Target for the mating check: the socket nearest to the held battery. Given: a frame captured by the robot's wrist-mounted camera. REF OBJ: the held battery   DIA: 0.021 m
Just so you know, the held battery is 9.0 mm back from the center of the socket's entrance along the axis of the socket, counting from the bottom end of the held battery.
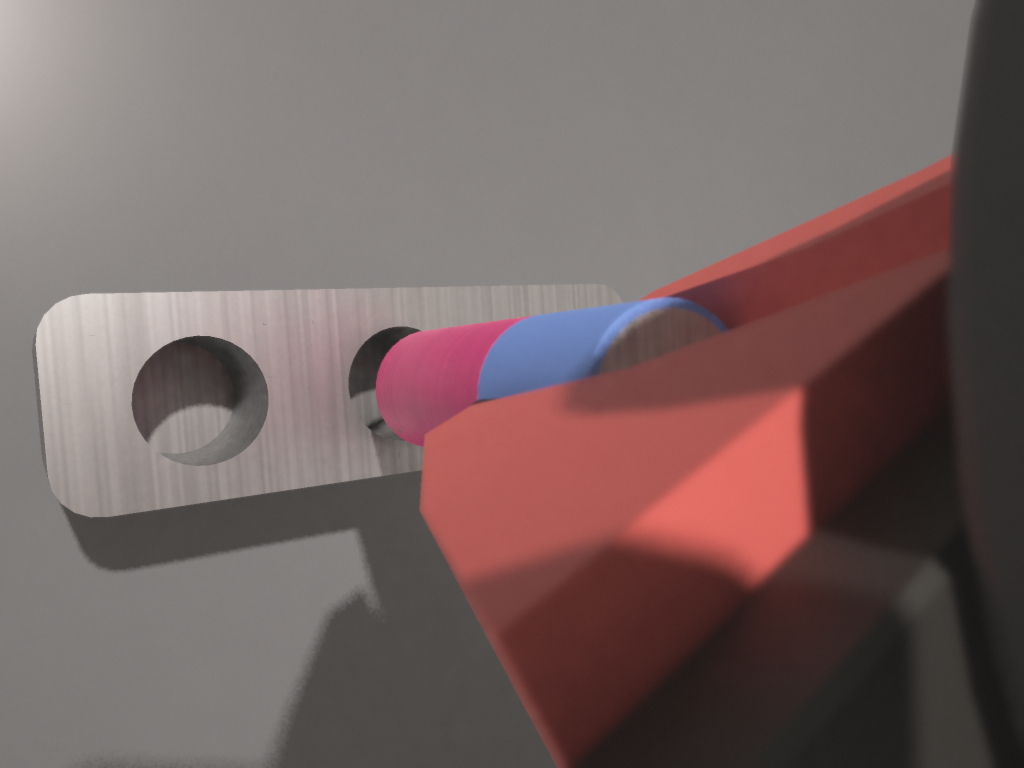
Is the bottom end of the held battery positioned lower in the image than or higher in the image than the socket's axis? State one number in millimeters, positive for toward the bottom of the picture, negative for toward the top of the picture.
0.9
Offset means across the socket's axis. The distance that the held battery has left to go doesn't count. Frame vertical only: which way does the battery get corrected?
Toward the top
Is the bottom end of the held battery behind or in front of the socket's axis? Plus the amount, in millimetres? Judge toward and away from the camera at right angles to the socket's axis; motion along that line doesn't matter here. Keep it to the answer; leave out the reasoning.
behind, 1.6 mm
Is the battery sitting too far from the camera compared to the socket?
Yes
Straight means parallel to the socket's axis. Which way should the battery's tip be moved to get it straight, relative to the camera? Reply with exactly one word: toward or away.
toward
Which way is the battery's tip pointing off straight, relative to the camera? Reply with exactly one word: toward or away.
away
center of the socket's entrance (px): (403, 383)
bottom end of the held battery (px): (431, 388)
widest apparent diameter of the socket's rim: 114 px
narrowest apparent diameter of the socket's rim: 105 px
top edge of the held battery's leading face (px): (432, 330)
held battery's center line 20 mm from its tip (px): (476, 390)
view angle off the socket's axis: 24 degrees
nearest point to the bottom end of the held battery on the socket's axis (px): (423, 383)
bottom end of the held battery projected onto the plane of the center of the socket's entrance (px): (410, 388)
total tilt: 5 degrees
